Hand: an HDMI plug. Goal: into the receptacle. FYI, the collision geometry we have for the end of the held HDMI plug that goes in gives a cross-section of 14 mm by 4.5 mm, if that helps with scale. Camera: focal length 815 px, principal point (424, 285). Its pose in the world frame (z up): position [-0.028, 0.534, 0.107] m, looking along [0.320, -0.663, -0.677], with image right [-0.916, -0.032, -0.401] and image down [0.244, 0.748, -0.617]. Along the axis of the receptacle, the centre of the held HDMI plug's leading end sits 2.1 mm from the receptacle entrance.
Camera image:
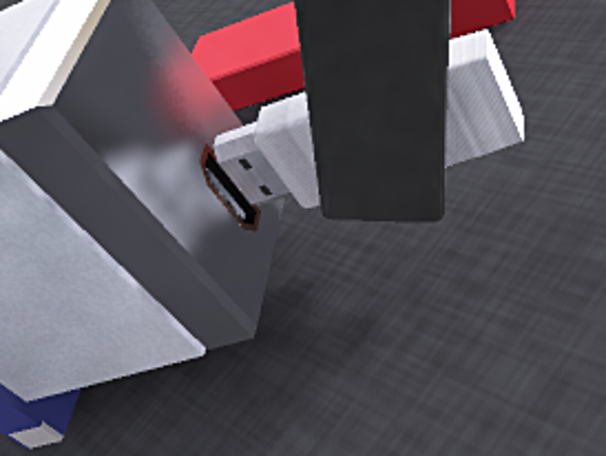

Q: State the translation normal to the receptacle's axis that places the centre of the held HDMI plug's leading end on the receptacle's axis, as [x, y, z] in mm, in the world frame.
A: [0.0, 1.6, -1.9]
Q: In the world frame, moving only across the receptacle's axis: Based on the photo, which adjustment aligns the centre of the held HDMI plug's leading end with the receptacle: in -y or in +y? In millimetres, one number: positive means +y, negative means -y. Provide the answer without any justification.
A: 1.6
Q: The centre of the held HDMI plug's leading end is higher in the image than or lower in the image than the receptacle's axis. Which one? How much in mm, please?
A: higher, 2.4 mm
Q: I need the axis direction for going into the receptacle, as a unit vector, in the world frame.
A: [1.00, 0.00, 0.00]
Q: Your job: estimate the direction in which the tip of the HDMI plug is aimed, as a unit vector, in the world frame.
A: [1.00, -0.01, 0.00]
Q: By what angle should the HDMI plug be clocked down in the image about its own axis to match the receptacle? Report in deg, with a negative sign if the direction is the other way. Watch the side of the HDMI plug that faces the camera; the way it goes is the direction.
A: 0.0
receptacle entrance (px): (230, 193)
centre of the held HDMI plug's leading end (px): (236, 175)
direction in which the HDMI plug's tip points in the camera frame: [-0.92, 0.23, 0.33]
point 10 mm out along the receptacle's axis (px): (281, 176)
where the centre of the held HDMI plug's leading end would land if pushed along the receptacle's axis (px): (226, 179)
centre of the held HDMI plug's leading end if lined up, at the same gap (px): (240, 189)
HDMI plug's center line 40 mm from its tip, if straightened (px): (457, 100)
